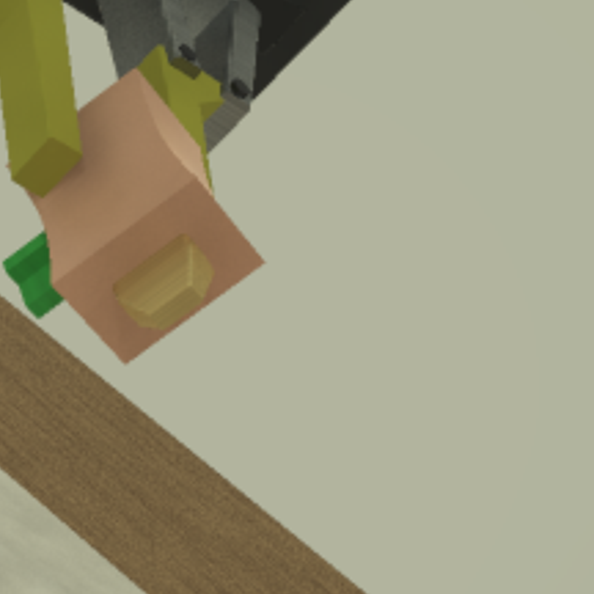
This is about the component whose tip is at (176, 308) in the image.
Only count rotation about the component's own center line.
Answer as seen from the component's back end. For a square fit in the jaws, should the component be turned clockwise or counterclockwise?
clockwise
